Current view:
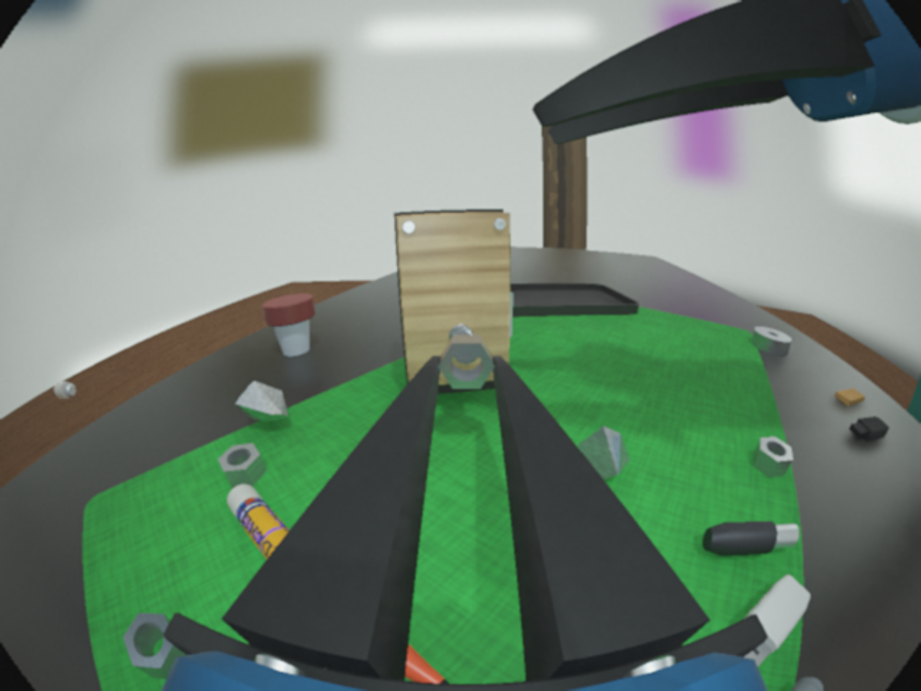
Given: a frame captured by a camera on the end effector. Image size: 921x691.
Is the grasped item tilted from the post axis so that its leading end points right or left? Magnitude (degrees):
8 degrees right

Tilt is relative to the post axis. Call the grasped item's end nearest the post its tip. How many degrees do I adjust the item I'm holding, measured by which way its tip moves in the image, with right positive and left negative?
-8°

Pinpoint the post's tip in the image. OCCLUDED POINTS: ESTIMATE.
x=467, y=352

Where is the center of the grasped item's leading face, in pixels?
x=466, y=356

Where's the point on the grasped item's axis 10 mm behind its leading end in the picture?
x=466, y=366

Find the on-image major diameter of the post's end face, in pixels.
27

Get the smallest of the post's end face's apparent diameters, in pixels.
24

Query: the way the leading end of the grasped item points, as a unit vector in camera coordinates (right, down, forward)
[0.02, -0.36, 0.93]

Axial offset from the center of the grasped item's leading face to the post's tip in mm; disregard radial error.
4.7 mm

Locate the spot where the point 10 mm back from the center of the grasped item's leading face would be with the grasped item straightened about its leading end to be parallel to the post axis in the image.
x=470, y=366

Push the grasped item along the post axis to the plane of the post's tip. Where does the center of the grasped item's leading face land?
x=464, y=352

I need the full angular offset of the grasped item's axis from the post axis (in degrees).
8
